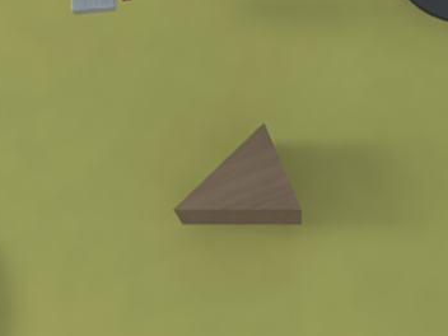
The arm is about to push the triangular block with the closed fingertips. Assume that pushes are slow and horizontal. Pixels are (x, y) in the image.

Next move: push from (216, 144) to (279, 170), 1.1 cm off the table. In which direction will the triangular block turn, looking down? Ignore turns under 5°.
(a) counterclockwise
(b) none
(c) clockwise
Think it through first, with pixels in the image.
In the image, it goes mostly right.
The center of mass is at (248, 188). Projected to the push's height, it's at (249, 192).
The push's line passes above the center of mass.
Pushing right, above the center of mass, turns it clockwise.
Answer: c
